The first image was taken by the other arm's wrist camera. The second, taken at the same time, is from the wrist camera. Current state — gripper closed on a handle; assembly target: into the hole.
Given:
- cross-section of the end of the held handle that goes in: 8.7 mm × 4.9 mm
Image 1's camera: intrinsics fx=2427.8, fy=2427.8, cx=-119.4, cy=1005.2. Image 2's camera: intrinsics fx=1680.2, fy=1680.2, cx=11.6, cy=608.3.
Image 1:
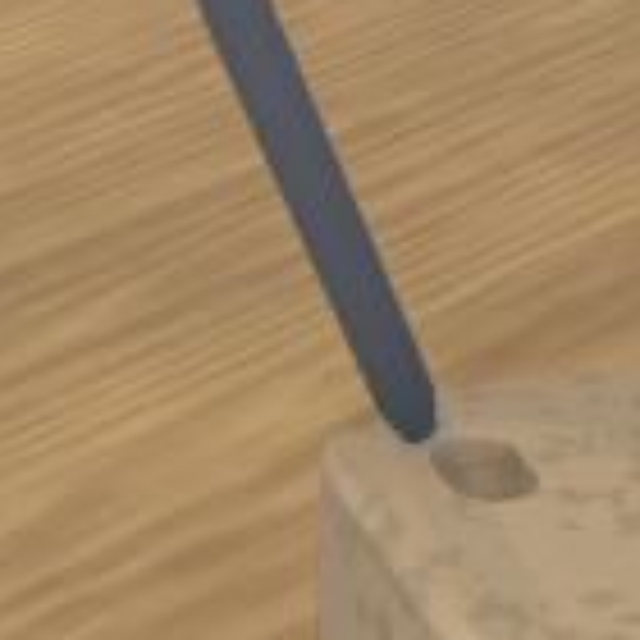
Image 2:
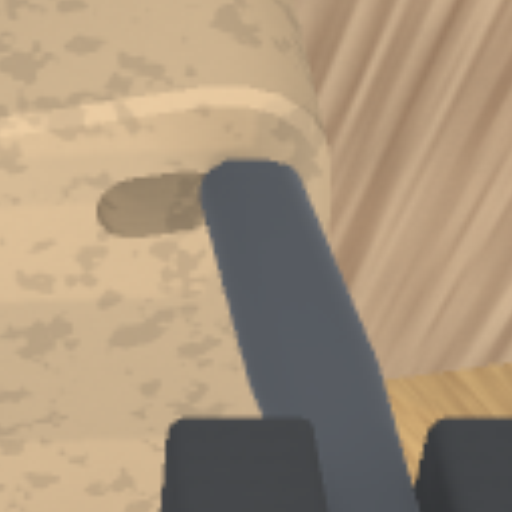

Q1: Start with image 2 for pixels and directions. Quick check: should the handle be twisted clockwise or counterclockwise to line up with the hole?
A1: counterclockwise
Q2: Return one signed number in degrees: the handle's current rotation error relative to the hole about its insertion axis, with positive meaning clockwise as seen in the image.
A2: 9
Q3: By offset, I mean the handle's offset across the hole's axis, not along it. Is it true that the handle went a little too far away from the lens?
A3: No
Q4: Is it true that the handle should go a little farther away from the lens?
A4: Yes
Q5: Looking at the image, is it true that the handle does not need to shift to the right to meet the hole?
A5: Yes
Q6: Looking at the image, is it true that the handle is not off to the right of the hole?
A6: No
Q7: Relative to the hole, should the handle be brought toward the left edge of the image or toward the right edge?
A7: It should be brought toward the left edge.
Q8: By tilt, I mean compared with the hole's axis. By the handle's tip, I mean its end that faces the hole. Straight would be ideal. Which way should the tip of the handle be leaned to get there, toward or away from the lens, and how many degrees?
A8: Toward the lens, 24°
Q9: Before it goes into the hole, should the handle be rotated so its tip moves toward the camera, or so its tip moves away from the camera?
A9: It should be rotated so its tip moves toward the camera.
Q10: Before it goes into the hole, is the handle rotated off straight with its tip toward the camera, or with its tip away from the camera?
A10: It's rotated with its tip away from the camera.
